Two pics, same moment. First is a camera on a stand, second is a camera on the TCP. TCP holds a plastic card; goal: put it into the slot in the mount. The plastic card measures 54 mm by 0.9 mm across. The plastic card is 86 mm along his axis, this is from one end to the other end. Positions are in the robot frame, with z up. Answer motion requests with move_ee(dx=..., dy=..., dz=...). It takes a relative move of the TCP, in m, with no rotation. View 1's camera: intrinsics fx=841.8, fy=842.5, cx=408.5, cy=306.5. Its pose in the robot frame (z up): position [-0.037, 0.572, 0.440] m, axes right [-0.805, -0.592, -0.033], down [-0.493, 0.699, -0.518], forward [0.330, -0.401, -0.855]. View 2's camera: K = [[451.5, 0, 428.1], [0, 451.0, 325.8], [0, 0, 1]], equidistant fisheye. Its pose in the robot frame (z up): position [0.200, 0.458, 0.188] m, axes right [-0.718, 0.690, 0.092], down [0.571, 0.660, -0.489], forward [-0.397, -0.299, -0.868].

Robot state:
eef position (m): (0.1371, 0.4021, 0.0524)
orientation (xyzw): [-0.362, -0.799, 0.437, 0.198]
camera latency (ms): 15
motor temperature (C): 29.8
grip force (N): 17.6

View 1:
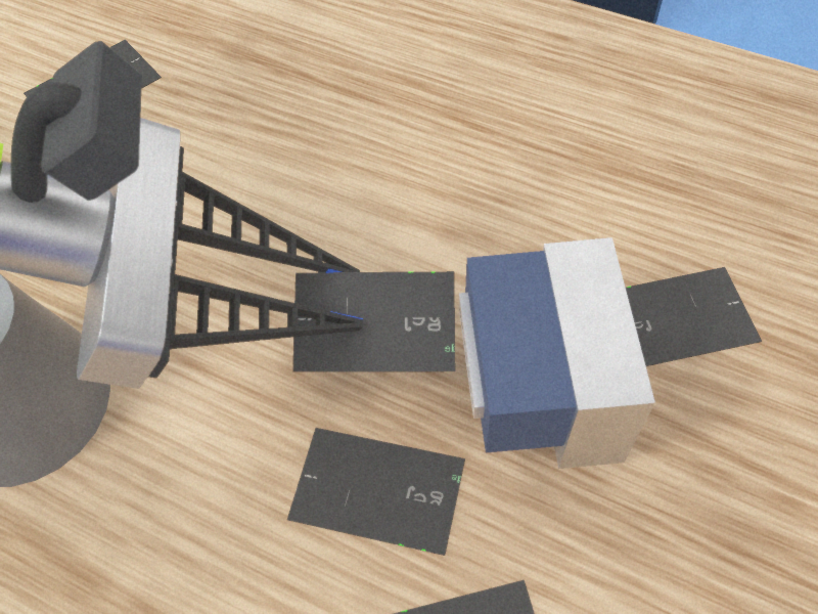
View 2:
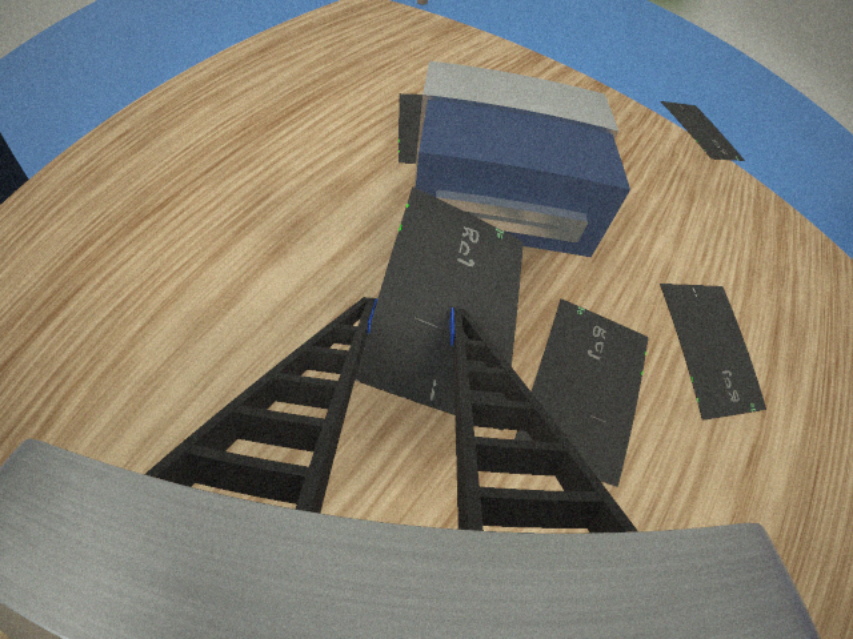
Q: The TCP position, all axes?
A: (0.1371, 0.4021, 0.0524)
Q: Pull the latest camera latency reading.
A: 15 ms
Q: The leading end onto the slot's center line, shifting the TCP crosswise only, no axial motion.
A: move_ee(dx=-0.0122, dy=0.0139, dz=-0.0037)
